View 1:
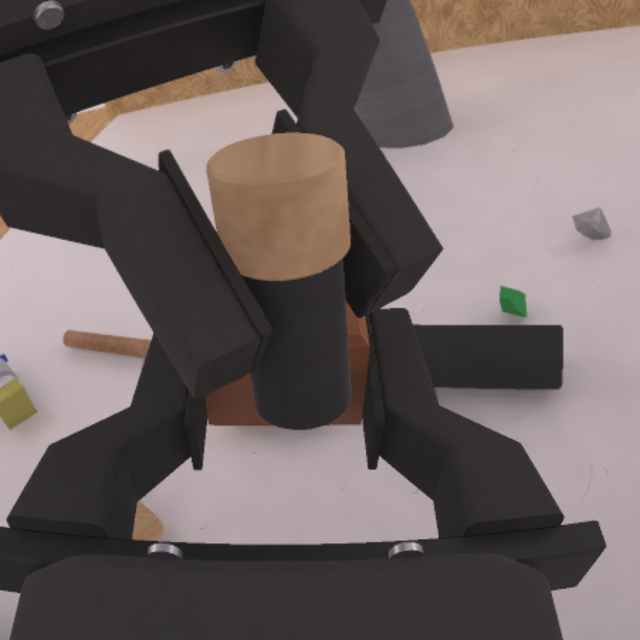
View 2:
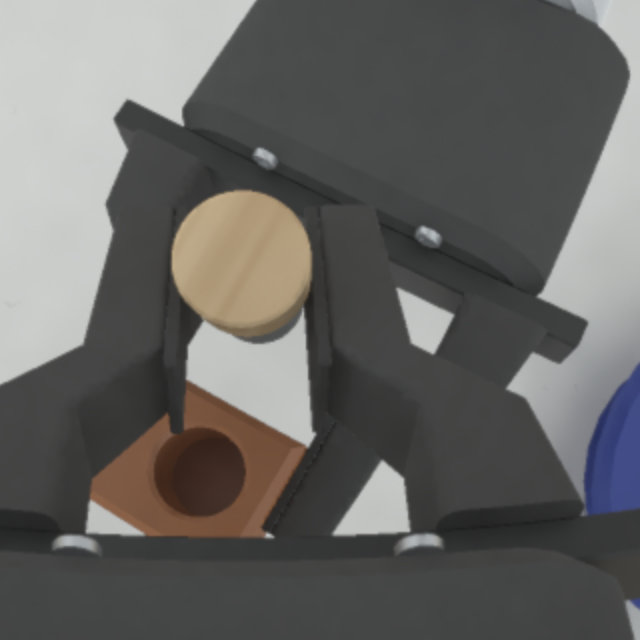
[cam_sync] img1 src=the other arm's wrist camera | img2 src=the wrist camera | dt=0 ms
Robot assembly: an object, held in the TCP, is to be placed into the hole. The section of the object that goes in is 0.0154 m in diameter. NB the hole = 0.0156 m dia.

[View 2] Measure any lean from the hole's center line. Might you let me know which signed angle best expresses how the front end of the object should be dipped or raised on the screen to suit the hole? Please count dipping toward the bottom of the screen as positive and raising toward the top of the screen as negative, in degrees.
+7°
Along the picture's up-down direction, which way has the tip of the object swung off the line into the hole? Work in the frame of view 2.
Upward
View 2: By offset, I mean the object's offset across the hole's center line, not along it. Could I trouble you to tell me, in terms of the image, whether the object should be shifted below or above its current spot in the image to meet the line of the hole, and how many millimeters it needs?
Below, 29.3 mm
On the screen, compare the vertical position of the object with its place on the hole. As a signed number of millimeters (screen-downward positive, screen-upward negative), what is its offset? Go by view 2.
-29.3 mm
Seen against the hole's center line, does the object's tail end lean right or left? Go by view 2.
right
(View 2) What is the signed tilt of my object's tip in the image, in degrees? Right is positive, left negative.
-2°
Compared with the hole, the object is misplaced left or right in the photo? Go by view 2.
Right
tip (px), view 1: (303, 402)
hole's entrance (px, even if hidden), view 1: (271, 298)
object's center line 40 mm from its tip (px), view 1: (276, 167)
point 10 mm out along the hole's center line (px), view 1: (270, 256)
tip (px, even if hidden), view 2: (259, 300)
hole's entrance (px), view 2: (198, 471)
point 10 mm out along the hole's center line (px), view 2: (187, 467)
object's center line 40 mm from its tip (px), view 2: (241, 260)
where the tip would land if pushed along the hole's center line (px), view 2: (260, 303)
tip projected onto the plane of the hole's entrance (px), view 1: (303, 413)
